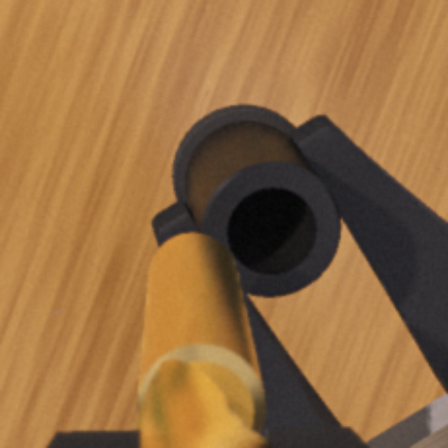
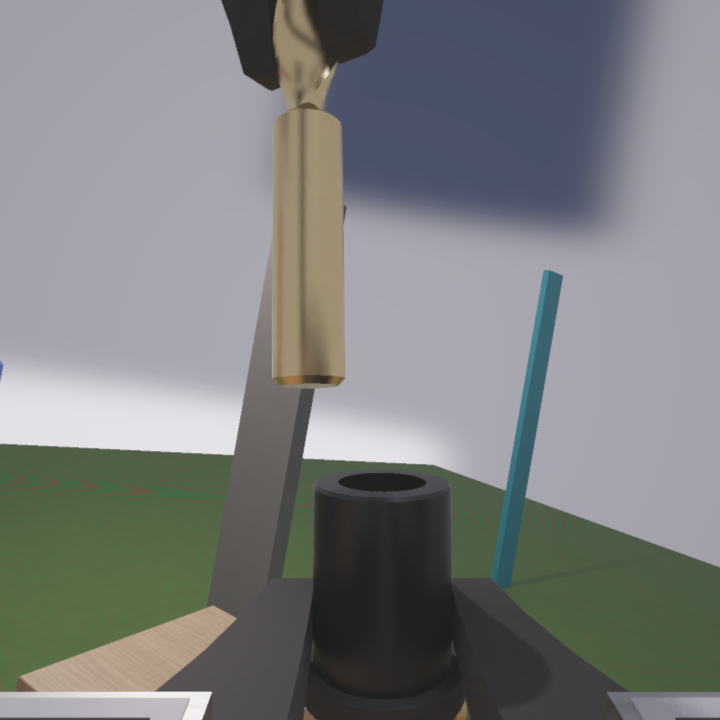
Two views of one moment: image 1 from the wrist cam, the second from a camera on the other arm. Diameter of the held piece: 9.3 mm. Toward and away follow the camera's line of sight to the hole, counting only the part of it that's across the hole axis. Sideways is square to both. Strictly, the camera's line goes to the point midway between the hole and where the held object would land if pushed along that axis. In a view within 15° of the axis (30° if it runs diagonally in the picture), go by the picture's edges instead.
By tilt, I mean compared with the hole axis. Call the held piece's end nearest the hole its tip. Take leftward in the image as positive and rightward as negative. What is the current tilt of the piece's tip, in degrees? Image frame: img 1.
-2°

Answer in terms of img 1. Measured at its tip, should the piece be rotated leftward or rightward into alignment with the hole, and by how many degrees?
Leftward, 2°

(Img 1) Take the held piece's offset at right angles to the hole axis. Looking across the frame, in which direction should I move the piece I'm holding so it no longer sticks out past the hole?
To the right.

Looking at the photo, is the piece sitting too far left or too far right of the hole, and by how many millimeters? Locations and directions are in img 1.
Too far left, 9.7 mm

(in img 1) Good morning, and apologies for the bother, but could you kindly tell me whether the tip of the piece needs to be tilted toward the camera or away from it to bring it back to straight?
Toward

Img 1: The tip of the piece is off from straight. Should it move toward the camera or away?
toward
